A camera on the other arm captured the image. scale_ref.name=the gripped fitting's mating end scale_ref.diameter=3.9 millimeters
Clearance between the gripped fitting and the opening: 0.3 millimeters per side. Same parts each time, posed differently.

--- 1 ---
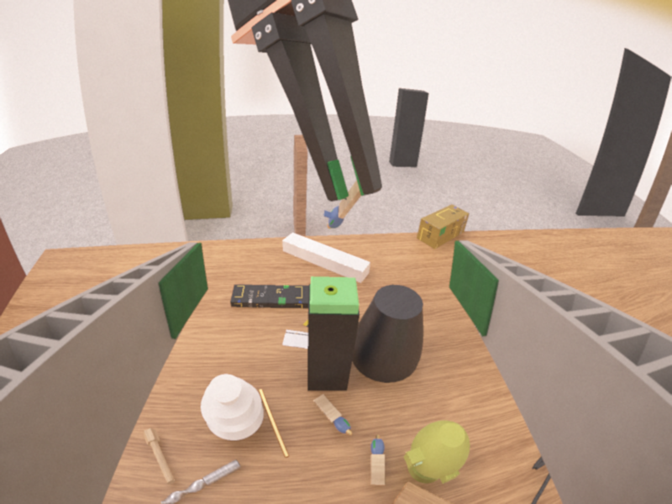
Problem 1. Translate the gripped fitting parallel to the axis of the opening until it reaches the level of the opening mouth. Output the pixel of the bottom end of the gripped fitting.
[325, 289]
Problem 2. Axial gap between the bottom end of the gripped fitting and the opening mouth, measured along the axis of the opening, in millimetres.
50.5 mm

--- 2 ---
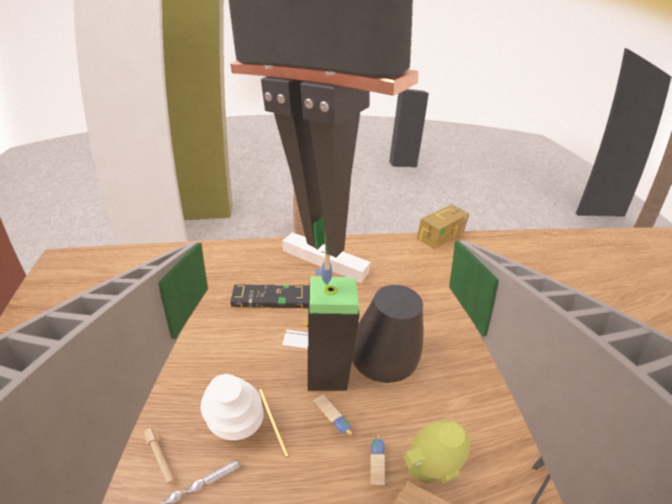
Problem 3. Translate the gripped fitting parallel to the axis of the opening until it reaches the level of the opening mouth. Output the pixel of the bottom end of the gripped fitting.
[326, 287]
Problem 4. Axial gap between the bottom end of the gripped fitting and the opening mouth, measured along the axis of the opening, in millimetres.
2.8 mm

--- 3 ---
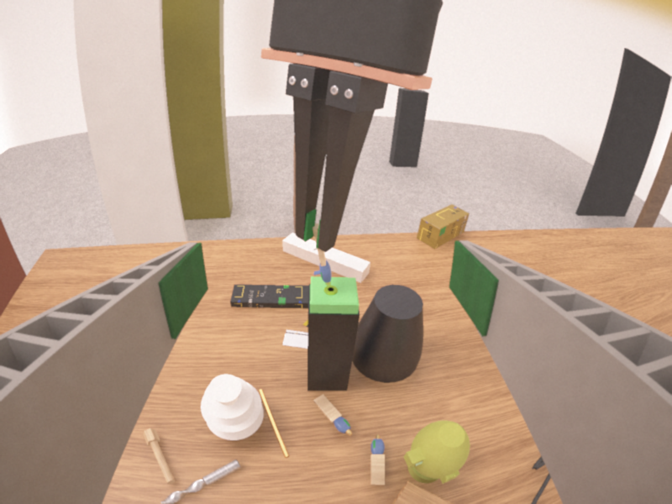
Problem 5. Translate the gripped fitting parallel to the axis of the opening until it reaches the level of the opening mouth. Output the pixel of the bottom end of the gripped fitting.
[328, 290]
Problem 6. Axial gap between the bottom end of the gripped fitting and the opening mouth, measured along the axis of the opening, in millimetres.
4.2 mm

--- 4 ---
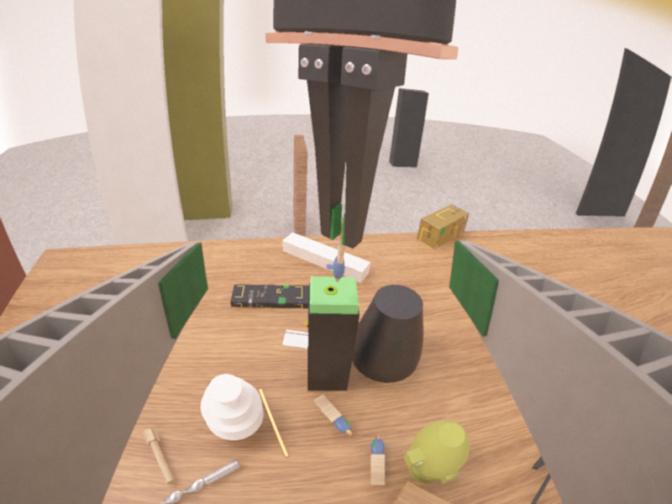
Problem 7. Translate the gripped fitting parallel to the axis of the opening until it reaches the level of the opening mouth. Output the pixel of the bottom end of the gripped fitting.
[335, 298]
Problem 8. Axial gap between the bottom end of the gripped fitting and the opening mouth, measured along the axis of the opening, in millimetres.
15.2 mm

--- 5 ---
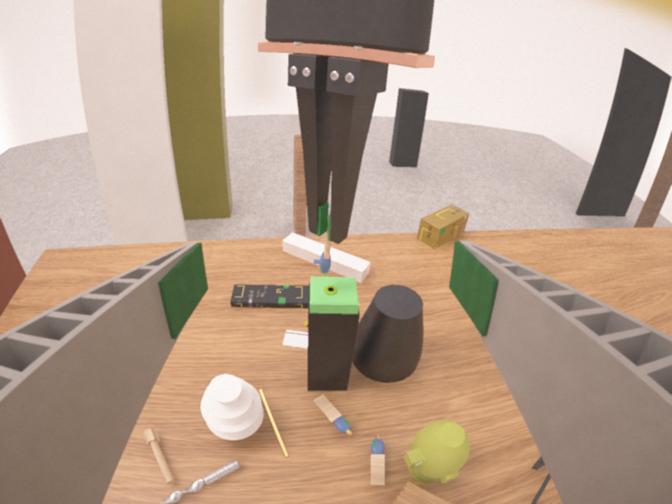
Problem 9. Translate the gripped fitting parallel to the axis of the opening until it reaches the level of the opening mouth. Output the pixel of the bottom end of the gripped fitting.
[322, 285]
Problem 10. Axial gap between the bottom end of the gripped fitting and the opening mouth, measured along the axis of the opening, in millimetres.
9.4 mm

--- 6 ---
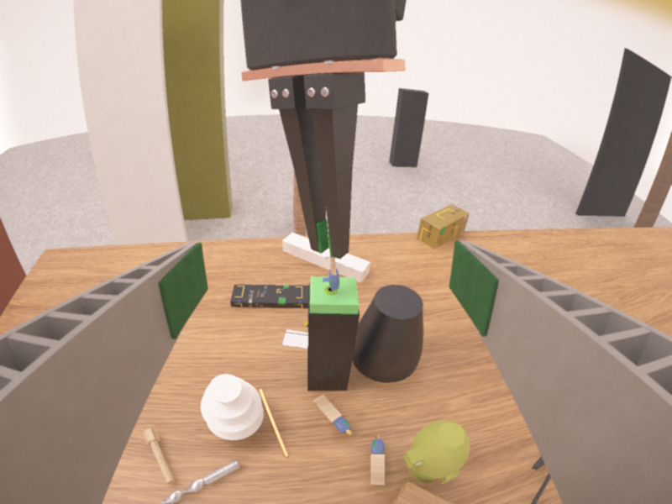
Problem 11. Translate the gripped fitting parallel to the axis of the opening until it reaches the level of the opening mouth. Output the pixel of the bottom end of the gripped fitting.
[335, 292]
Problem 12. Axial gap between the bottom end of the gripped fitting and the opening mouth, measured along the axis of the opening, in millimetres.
0.3 mm

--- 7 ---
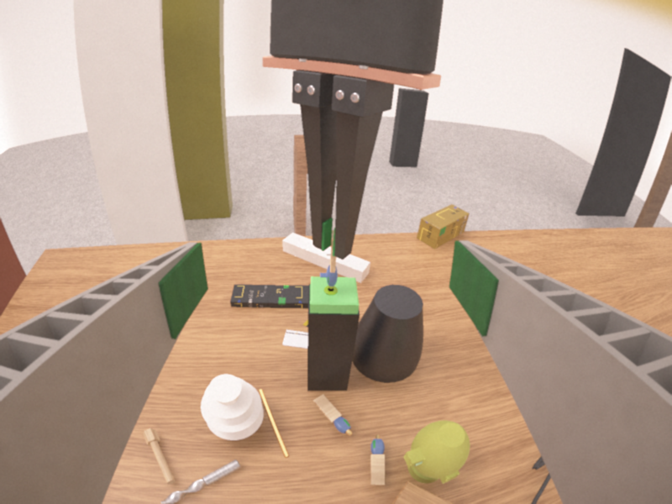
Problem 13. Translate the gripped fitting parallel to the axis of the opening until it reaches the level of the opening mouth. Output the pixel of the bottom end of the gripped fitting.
[330, 289]
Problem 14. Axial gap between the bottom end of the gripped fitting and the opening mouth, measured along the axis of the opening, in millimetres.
1.3 mm

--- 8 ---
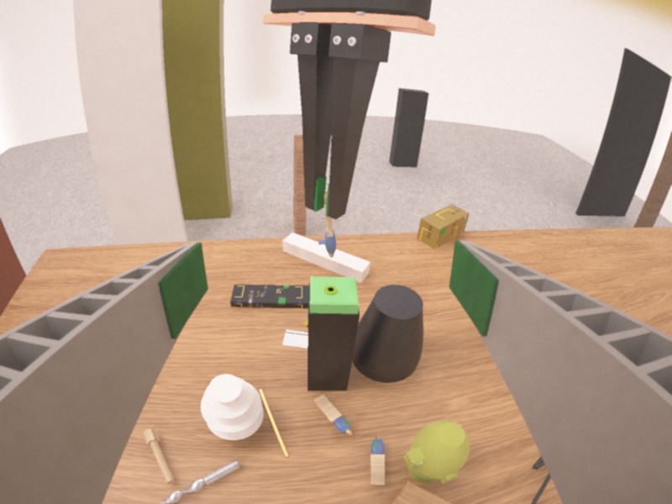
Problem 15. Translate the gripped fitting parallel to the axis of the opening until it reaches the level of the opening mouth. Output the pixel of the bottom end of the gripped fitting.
[329, 286]
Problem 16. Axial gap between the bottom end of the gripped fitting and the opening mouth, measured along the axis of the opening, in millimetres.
25.7 mm
